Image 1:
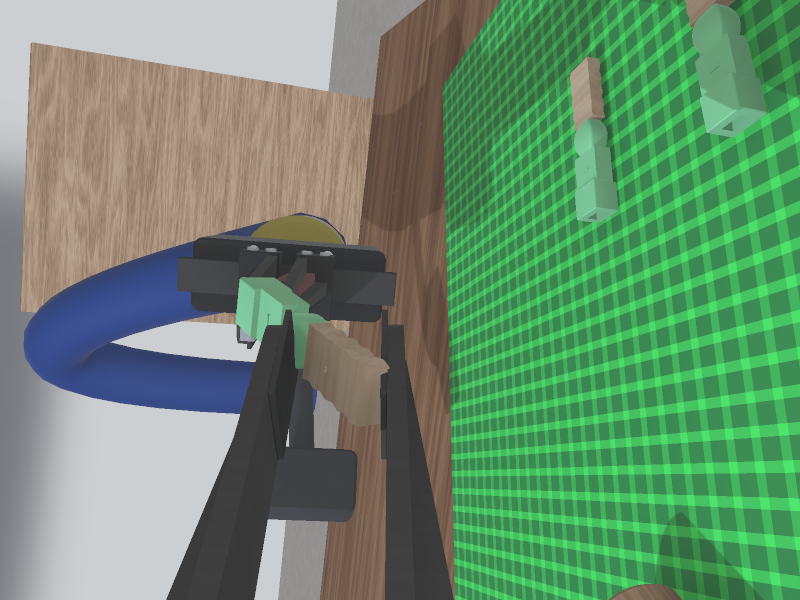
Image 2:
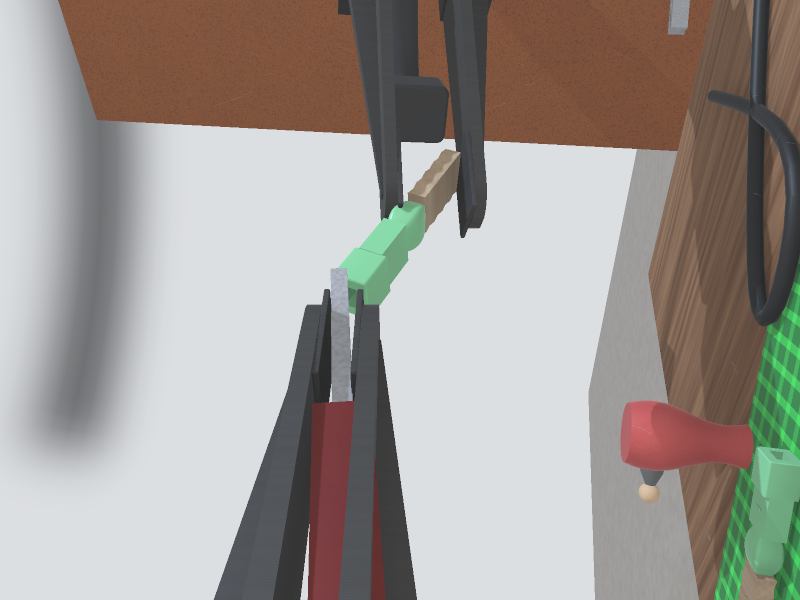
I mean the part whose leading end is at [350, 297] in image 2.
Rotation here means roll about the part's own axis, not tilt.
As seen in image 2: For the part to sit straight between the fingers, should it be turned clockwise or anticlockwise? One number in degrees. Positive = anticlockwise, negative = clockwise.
-10
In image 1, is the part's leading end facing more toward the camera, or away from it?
away
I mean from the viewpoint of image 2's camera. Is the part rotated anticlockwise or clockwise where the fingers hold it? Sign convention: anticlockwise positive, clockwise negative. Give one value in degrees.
+10
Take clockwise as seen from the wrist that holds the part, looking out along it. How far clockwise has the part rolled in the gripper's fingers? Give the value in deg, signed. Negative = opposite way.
+10
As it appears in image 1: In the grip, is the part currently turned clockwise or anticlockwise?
clockwise
